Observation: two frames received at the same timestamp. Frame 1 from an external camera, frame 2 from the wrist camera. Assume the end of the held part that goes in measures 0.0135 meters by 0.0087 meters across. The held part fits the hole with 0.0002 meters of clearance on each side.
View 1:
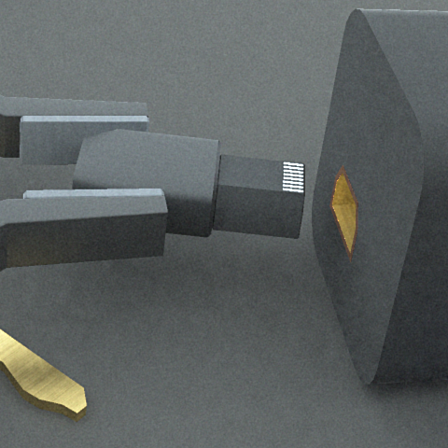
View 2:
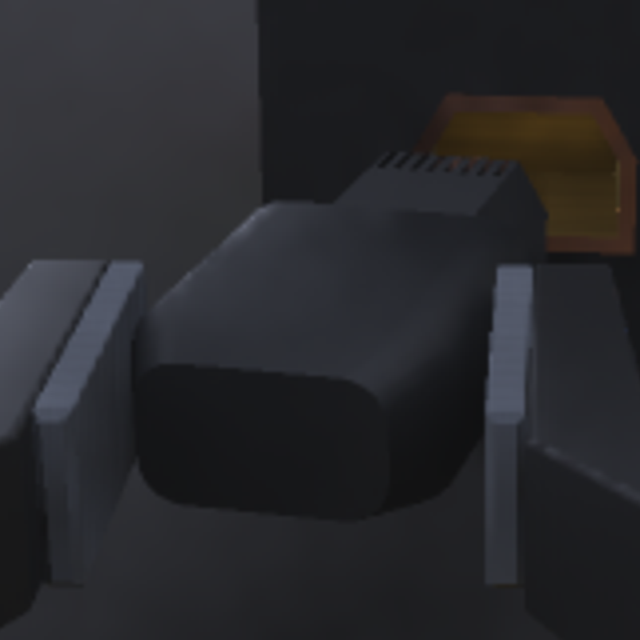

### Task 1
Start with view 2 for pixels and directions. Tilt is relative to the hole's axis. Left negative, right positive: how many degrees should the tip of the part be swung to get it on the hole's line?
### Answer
-12.4°
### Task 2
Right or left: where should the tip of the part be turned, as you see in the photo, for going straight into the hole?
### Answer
left
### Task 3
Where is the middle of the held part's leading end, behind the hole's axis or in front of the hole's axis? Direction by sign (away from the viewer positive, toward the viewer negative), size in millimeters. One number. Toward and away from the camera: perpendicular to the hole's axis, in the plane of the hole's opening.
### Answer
1.4
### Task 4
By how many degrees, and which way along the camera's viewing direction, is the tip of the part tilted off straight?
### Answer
1.7° toward the camera
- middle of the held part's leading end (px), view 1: (302, 197)
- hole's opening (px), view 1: (345, 208)
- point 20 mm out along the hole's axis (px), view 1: (237, 210)
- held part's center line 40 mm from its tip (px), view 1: (84, 173)
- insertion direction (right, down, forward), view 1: [0.97, 0.00, 0.26]
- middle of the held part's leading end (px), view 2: (454, 215)
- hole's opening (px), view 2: (523, 174)
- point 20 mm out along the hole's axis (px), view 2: (517, 264)
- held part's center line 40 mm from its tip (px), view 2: (266, 435)
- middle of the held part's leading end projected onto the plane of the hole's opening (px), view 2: (458, 186)
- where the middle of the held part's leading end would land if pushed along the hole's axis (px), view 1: (338, 197)
